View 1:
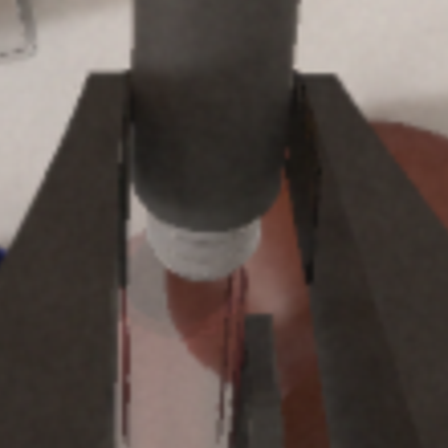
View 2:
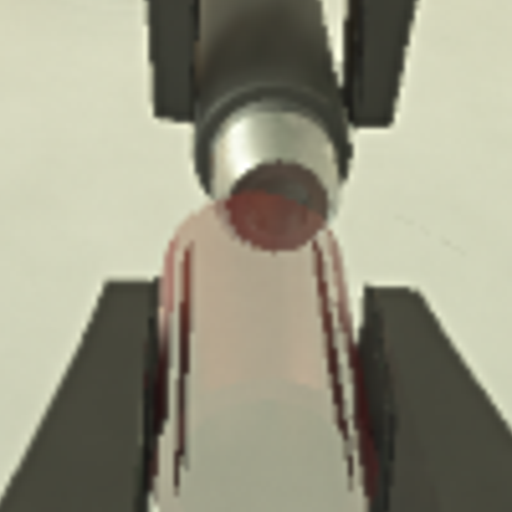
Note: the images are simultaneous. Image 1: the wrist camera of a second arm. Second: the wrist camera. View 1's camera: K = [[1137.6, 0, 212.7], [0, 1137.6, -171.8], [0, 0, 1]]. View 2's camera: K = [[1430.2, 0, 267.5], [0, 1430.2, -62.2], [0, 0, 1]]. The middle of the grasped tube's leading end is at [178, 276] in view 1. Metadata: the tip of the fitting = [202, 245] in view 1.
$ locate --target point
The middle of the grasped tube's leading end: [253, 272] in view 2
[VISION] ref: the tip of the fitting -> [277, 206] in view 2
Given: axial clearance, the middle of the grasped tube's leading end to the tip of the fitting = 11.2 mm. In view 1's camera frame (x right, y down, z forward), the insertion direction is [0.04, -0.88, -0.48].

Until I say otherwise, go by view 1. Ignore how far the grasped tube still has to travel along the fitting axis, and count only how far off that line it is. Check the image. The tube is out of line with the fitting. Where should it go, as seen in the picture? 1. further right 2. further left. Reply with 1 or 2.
1
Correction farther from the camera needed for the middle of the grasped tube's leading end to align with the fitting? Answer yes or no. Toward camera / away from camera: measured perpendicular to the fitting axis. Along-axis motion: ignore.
No
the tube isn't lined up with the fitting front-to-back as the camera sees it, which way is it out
back, away from the camera
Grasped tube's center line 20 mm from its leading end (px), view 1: [175, 357]
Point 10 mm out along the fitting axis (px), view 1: [200, 288]
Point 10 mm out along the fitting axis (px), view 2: [281, 245]
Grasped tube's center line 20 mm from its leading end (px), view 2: [258, 366]
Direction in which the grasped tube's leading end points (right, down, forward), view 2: [-0.04, -0.30, 0.95]
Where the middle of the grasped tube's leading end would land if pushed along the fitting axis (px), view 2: [250, 228]
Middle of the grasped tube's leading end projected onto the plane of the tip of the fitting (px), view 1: [180, 228]
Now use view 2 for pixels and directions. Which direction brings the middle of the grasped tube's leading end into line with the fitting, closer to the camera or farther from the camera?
Closer
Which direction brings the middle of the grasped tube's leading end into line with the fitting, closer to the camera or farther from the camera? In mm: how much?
2.9 mm closer
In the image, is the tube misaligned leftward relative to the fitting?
Yes
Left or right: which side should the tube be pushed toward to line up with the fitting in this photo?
right
